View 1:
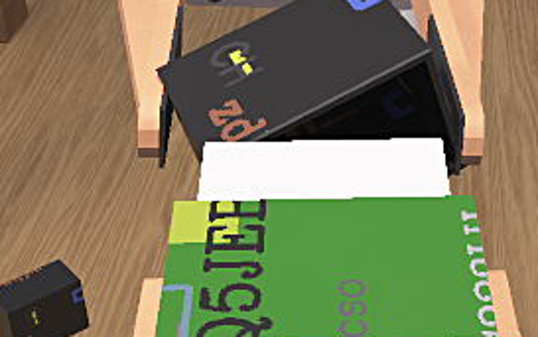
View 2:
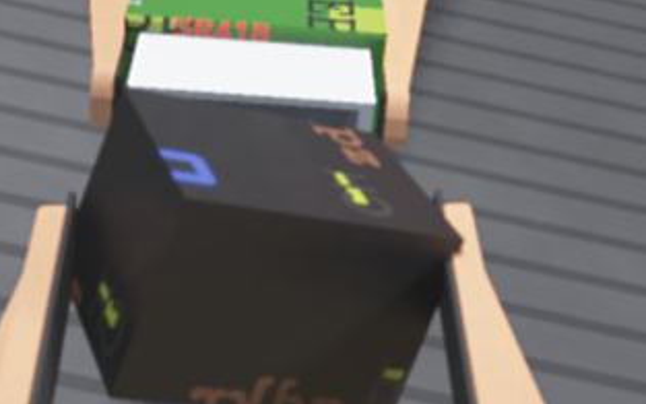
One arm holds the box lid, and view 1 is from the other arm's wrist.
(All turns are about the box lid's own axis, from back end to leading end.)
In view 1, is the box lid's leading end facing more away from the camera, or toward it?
toward
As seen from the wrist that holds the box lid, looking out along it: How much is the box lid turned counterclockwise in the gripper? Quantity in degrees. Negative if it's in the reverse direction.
-21
